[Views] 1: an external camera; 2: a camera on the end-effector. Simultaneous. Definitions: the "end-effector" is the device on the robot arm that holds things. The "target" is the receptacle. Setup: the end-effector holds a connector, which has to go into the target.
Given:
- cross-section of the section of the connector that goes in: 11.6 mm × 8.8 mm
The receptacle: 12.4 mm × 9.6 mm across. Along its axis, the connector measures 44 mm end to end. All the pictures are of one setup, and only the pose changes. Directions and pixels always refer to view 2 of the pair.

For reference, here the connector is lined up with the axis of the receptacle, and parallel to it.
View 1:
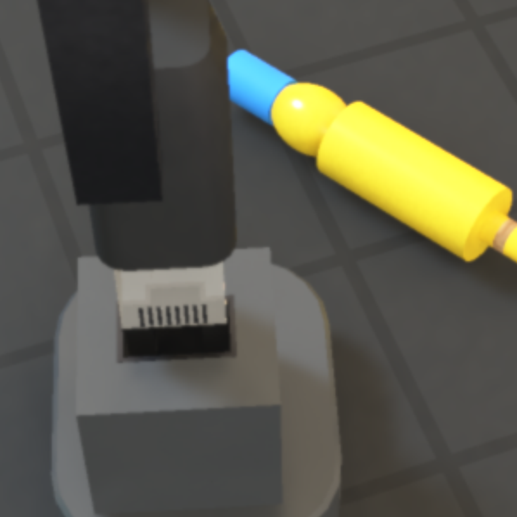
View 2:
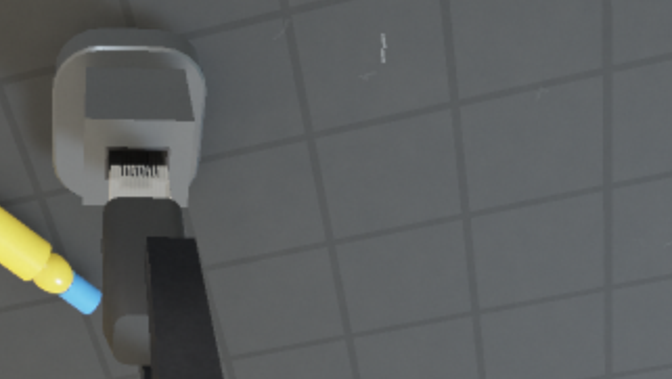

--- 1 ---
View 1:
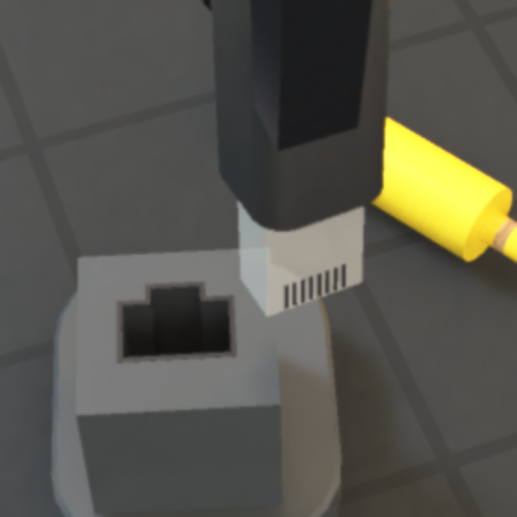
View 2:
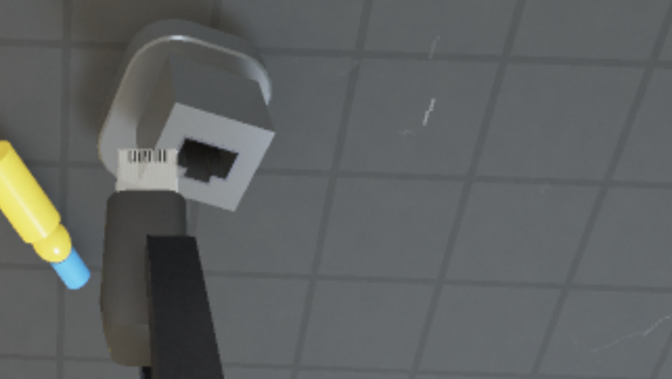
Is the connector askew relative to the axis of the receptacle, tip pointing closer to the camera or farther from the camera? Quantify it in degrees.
Closer, 7°
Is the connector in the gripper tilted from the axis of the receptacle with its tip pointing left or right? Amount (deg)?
Right, 4°
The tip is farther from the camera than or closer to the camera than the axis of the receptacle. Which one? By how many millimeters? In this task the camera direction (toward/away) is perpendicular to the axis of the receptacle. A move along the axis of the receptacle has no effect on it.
Closer, 7.8 mm
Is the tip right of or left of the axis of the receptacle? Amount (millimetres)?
Left, 12.0 mm
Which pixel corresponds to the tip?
(148, 160)
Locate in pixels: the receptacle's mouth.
(205, 158)

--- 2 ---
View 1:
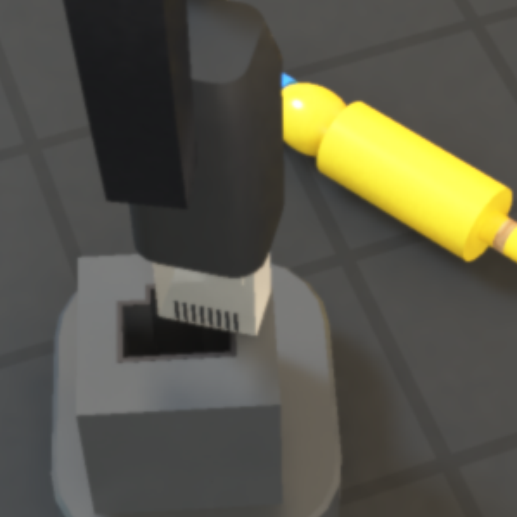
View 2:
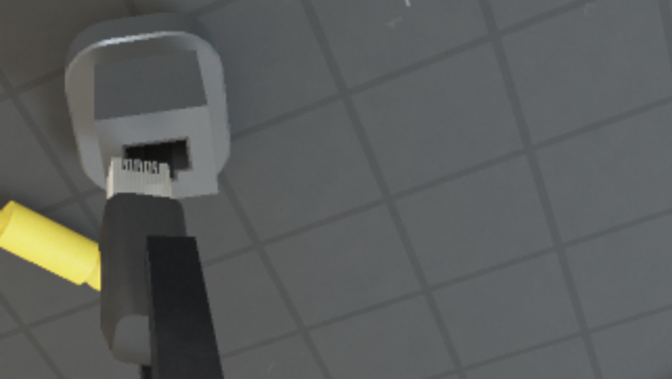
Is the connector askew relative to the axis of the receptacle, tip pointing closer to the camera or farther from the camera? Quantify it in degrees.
0°
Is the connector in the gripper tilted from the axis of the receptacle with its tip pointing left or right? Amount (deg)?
0°
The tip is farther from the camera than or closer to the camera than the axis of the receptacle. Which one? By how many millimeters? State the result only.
Farther, 3.3 mm
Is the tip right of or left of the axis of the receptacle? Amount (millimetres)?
Left, 4.4 mm
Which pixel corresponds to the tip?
(137, 172)
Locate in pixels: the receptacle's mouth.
(157, 157)

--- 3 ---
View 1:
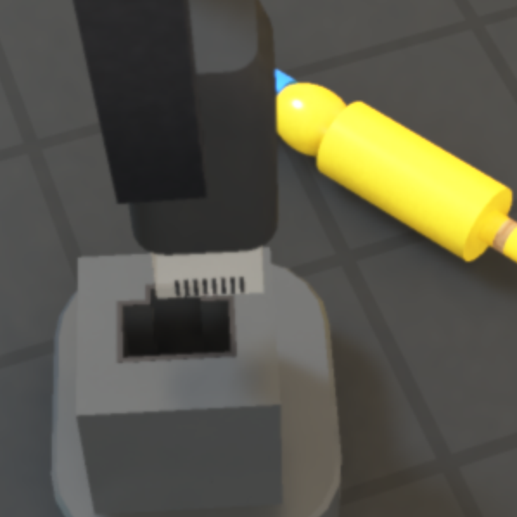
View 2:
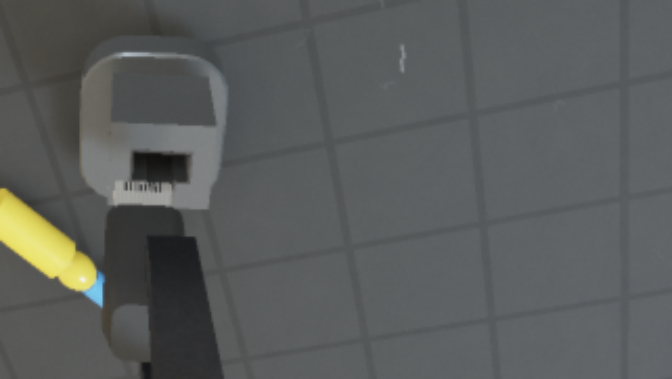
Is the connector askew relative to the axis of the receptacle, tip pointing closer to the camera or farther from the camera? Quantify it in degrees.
Farther, 7°
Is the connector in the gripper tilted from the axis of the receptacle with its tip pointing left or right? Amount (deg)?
Left, 1°
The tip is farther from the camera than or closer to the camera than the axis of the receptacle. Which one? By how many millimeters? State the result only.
Closer, 0.6 mm
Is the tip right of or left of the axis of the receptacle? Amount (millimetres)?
Left, 4.2 mm
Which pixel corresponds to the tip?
(142, 195)
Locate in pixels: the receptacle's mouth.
(160, 167)

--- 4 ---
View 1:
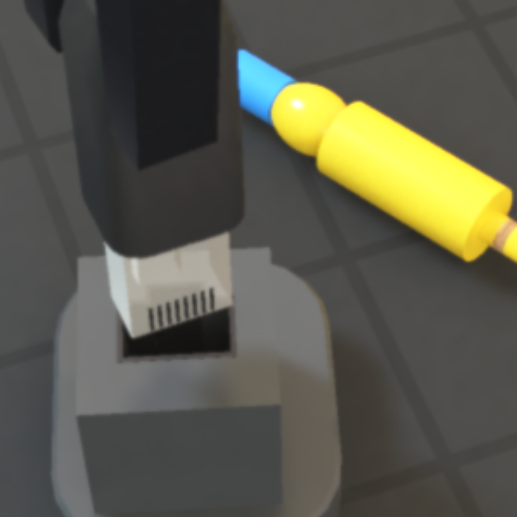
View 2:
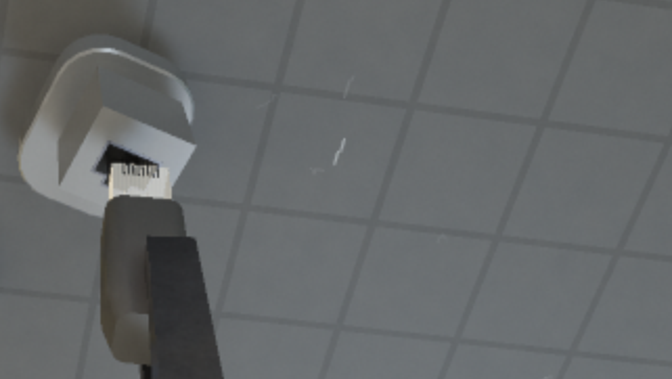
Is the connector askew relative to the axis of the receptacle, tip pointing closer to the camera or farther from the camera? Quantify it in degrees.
Closer, 5°
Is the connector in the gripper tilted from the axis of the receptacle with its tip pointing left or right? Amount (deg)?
Right, 4°
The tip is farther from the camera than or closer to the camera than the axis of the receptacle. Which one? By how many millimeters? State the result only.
Closer, 2.9 mm
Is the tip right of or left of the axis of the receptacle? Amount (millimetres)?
Right, 2.0 mm
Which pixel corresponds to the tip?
(138, 177)
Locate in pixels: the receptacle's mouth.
(126, 167)

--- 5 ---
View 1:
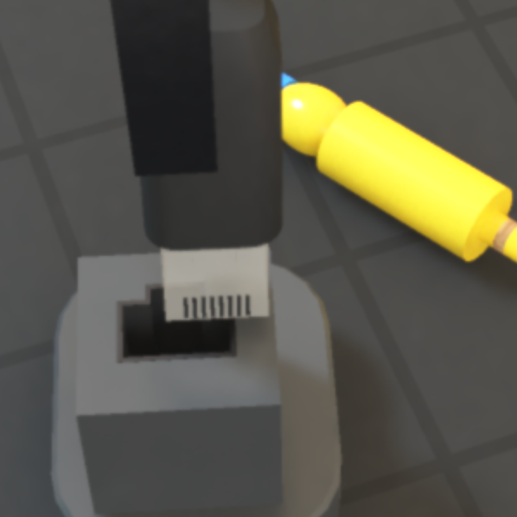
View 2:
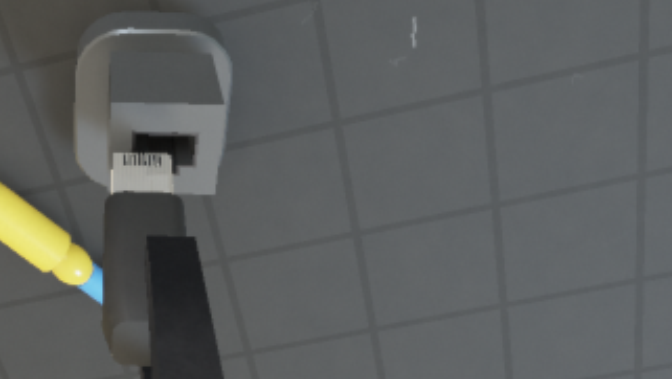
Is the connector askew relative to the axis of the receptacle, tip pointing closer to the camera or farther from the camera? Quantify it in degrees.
Closer, 5°
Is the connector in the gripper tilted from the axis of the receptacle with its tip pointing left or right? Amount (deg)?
Right, 2°
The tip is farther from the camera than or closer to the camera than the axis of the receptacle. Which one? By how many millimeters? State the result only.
Farther, 1.8 mm
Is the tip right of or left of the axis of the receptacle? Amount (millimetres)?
Left, 5.1 mm
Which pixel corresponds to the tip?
(141, 165)
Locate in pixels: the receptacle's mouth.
(164, 149)
